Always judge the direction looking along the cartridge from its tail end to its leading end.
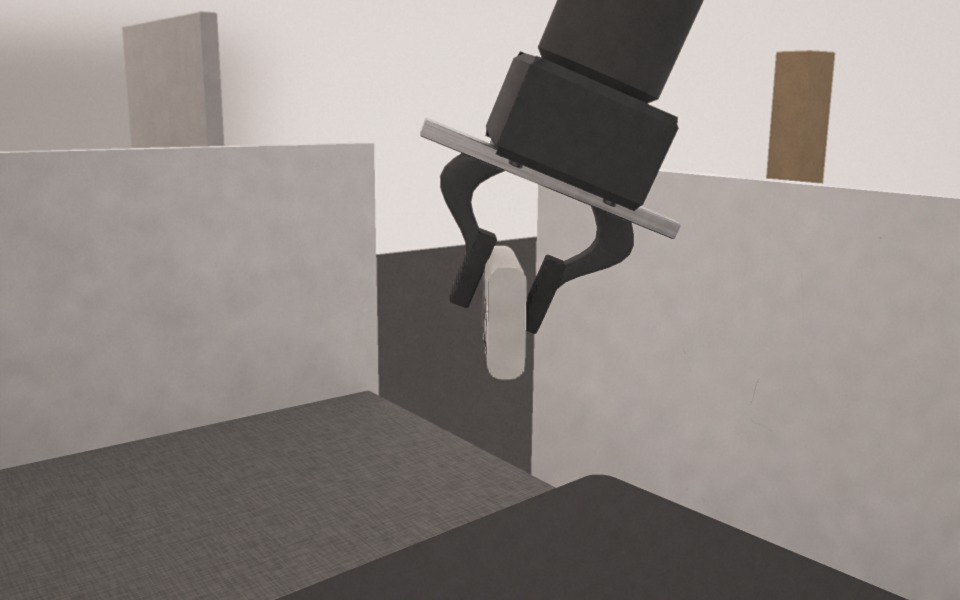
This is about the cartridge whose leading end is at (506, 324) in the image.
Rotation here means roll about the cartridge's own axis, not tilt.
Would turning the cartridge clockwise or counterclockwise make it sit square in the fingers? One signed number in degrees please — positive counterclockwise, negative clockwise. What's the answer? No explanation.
22
